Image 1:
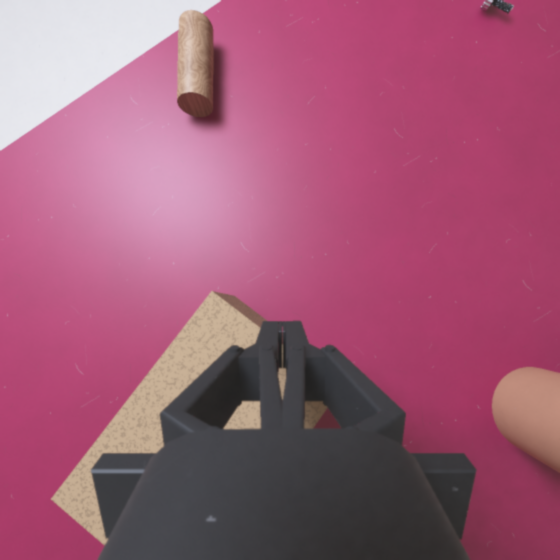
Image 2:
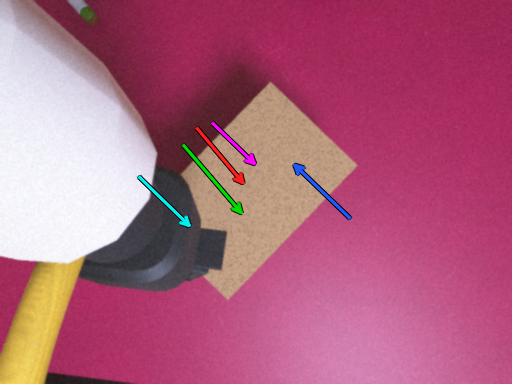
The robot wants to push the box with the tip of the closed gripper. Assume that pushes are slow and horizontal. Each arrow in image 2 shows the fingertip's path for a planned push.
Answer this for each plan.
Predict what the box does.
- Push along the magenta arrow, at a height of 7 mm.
It slides, and turns clockwise by about 25° (seen from above).
